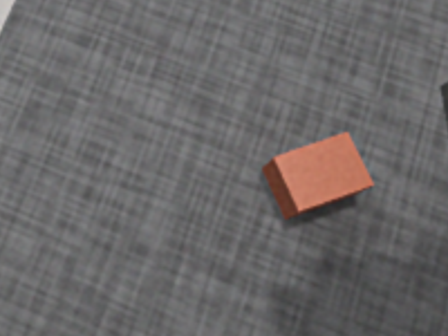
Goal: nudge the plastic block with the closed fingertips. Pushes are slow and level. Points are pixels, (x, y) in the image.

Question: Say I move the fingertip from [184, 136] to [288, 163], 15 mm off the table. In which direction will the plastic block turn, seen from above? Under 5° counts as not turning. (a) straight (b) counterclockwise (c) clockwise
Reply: a
